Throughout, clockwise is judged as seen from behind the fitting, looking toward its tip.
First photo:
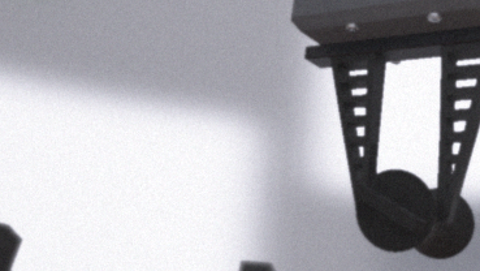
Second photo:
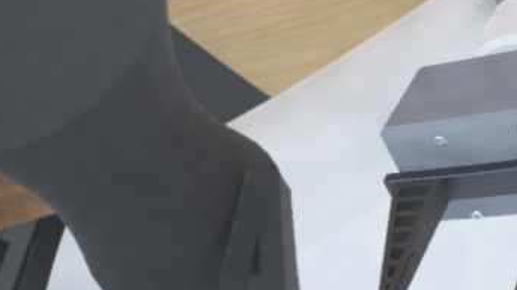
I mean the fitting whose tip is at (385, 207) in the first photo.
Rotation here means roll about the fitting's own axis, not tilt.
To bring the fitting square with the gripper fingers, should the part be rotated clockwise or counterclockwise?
clockwise

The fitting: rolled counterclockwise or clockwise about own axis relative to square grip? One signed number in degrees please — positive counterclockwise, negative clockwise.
28.2
